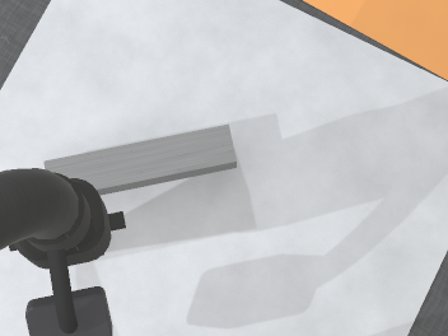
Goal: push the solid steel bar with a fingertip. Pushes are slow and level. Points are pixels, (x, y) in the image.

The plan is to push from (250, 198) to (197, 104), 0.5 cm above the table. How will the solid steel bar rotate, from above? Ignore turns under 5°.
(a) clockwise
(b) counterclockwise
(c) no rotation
b

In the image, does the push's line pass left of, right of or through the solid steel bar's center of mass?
Right of it

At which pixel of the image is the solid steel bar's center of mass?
(141, 164)

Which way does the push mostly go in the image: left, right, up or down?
up
